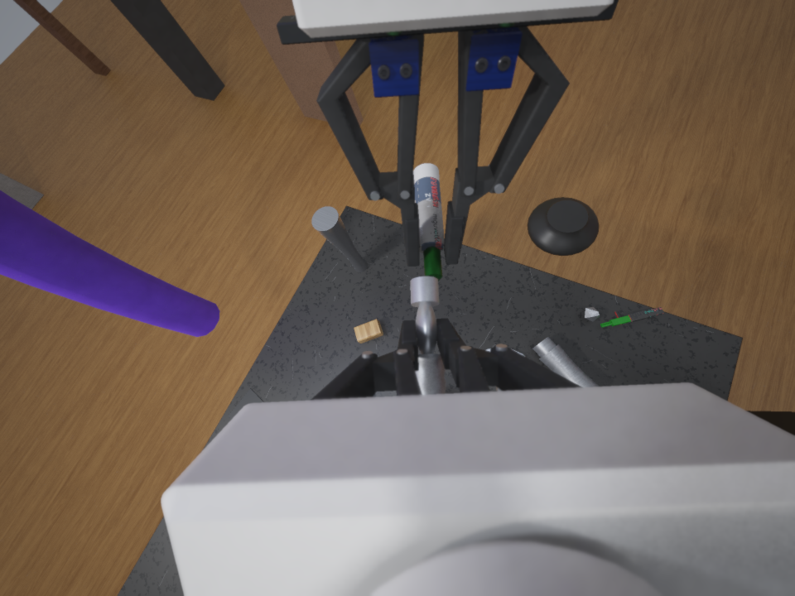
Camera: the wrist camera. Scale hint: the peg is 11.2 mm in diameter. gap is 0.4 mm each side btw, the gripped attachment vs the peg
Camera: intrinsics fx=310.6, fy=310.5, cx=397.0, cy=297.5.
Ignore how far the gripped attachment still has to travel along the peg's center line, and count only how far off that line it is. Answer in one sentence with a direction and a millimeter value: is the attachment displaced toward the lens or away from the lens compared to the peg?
It is displaced 5 mm toward the lens.
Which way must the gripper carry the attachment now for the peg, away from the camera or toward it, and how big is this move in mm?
Away from the camera, 5 mm.
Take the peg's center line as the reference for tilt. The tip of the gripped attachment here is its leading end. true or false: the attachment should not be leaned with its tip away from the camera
false
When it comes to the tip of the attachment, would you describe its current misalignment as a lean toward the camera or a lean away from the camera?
Toward
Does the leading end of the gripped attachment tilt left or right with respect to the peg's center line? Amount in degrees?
right, 1°
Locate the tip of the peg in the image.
x=433, y=280
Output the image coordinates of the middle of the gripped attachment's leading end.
x=424, y=280
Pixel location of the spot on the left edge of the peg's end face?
x=428, y=280
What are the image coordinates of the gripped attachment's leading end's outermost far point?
x=424, y=284
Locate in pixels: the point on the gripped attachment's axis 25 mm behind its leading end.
x=425, y=320
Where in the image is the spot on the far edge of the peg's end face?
x=433, y=282
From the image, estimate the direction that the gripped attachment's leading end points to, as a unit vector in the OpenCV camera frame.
[-0.02, -0.97, 0.26]
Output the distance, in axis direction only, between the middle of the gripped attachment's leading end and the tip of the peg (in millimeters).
2 mm
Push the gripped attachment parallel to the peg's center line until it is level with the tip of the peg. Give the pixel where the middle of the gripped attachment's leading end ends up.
x=423, y=278
